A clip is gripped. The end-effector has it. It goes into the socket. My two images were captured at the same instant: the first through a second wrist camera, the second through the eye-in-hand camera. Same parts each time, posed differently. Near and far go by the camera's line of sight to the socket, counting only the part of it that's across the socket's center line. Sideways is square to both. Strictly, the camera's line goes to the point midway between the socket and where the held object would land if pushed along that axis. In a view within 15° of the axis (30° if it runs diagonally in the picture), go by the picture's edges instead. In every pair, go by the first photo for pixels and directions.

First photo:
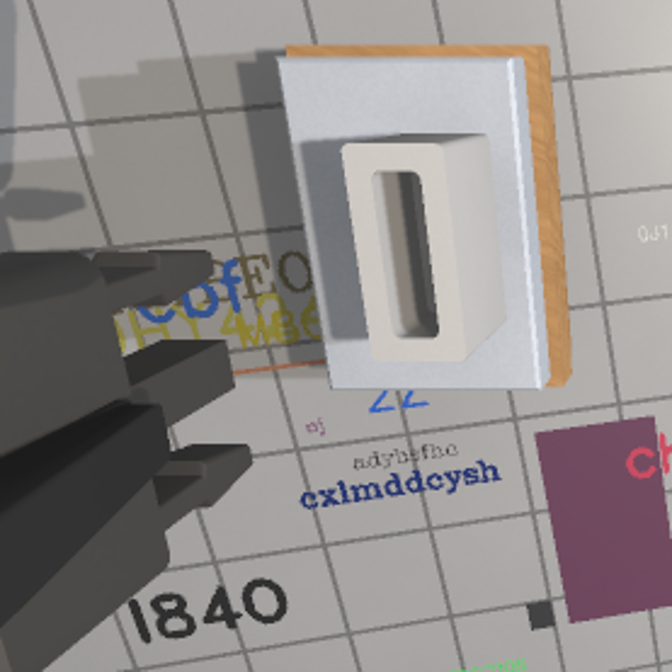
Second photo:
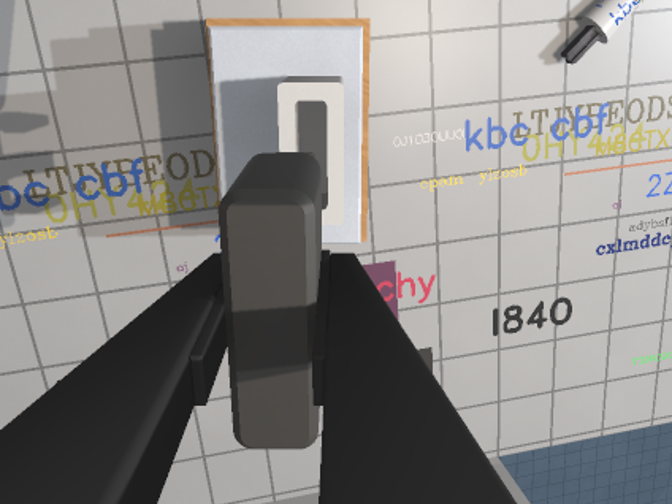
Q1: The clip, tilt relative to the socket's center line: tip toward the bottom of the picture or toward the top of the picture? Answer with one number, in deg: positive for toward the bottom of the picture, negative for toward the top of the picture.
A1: 0
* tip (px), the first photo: (201, 362)
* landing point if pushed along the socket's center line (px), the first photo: (406, 257)
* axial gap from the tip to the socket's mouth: 66.0 mm

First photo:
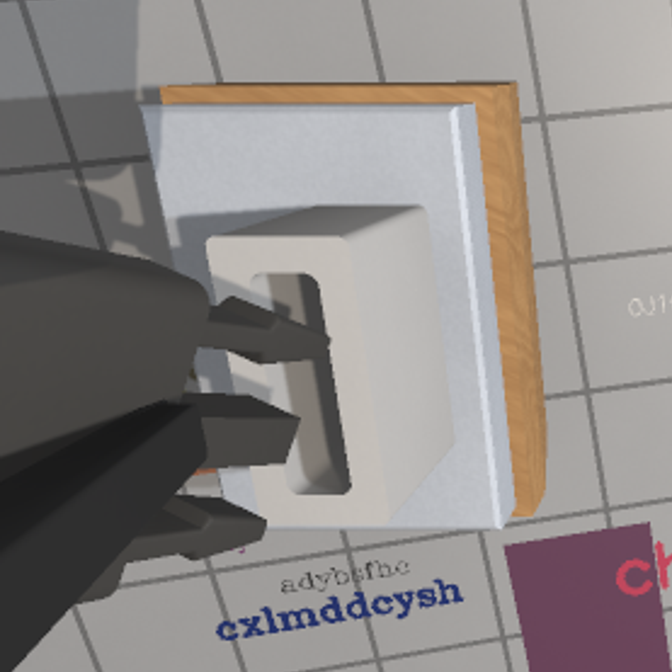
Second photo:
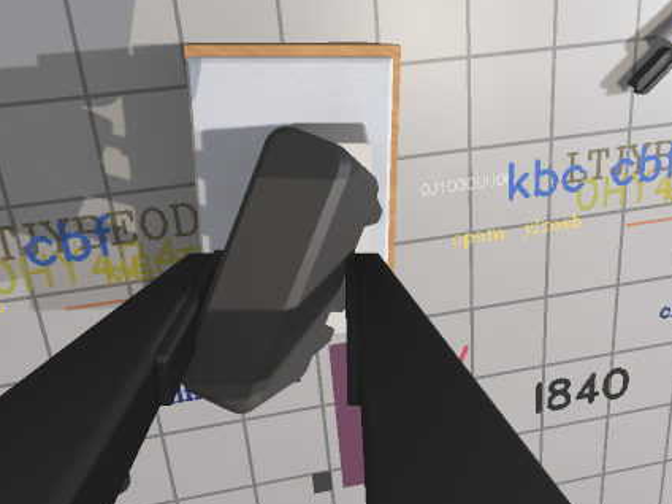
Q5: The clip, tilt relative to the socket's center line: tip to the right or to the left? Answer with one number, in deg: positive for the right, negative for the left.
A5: 11
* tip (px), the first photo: (270, 429)
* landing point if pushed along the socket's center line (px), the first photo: (321, 392)
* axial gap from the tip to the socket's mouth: 13.5 mm

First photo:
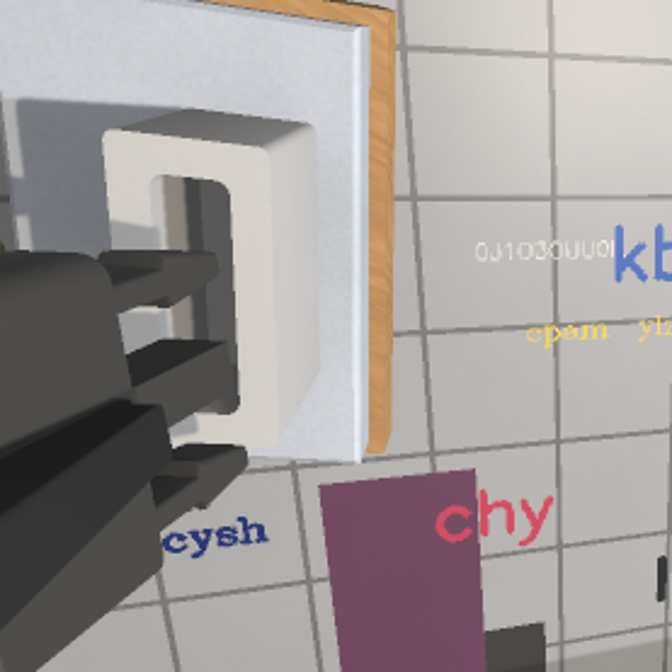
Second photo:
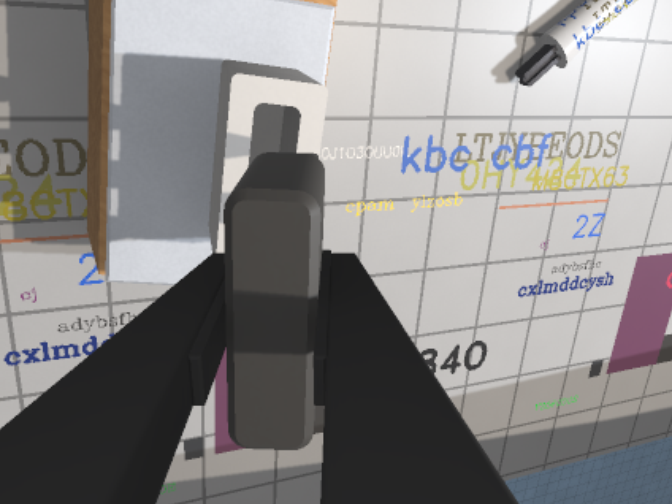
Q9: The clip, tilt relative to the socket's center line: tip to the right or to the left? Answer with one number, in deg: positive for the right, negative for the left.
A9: 13
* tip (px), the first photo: (201, 362)
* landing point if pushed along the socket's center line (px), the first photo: (229, 332)
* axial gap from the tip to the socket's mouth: 11.7 mm

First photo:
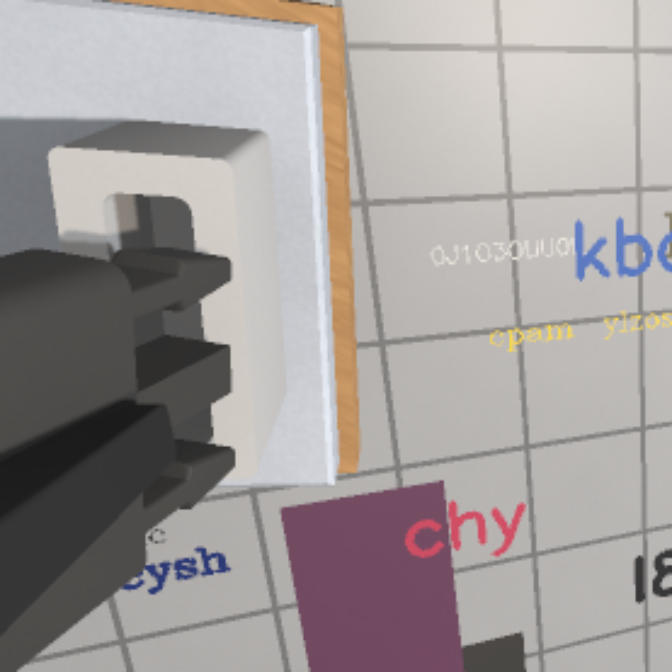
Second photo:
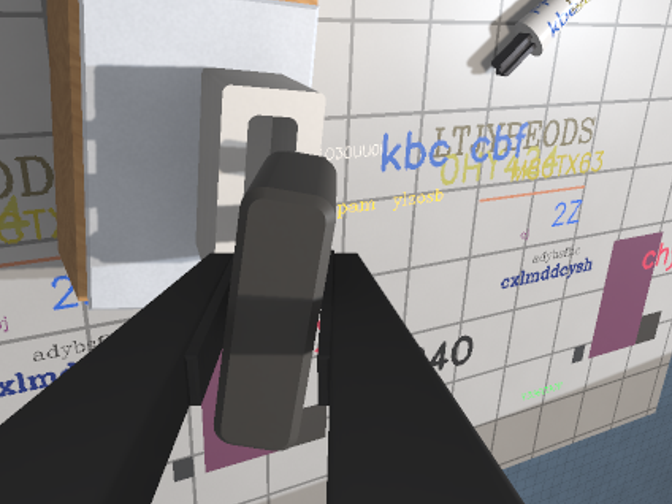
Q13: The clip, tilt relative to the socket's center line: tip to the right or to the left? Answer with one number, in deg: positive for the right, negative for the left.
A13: 17
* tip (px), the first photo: (201, 362)
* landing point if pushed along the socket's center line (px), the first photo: (207, 353)
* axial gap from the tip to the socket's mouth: 3.4 mm

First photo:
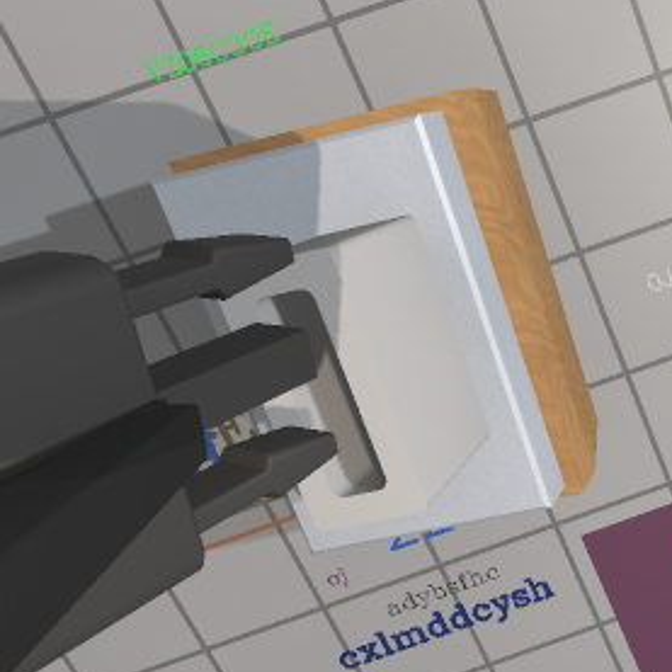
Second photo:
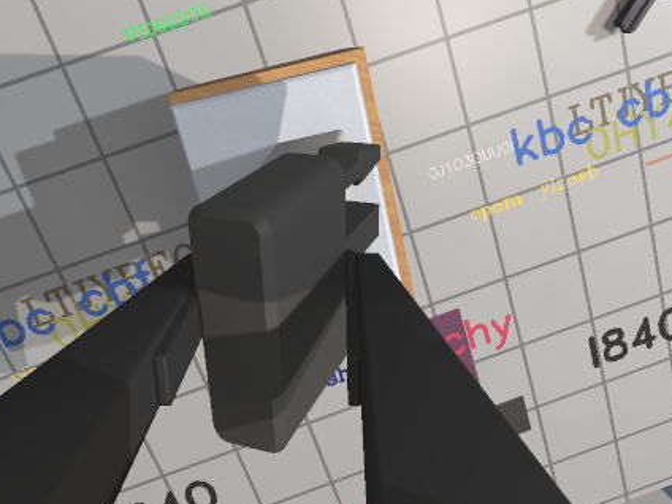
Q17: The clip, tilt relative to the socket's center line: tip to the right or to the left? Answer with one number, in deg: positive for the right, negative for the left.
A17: 18
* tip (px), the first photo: (290, 348)
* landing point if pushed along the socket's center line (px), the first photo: (372, 302)
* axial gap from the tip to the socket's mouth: 21.6 mm

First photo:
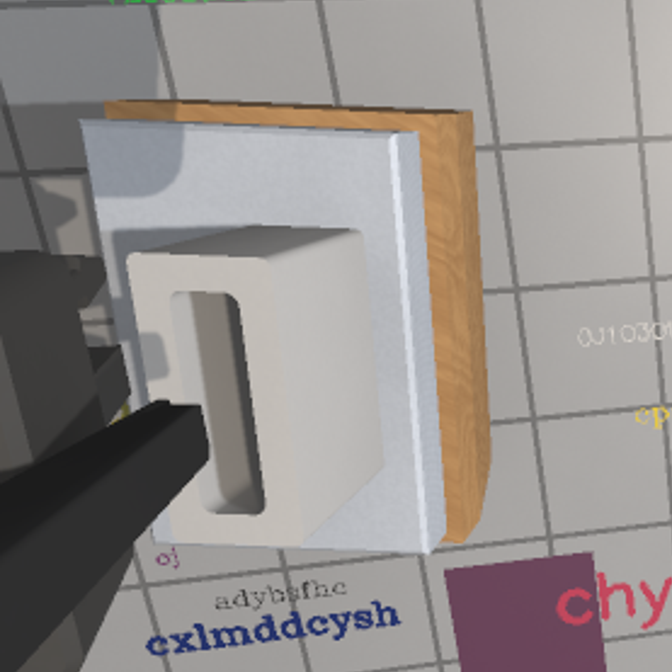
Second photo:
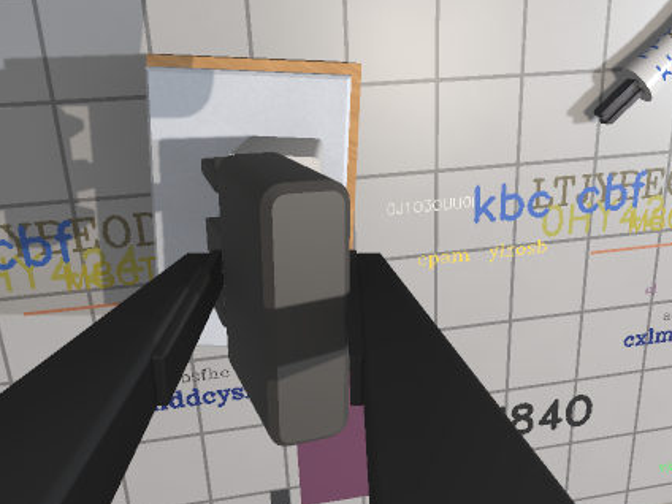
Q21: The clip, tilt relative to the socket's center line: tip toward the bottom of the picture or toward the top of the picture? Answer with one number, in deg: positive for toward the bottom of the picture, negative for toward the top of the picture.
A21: -9
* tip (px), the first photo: (90, 371)
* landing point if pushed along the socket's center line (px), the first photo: (157, 344)
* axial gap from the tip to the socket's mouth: 12.7 mm
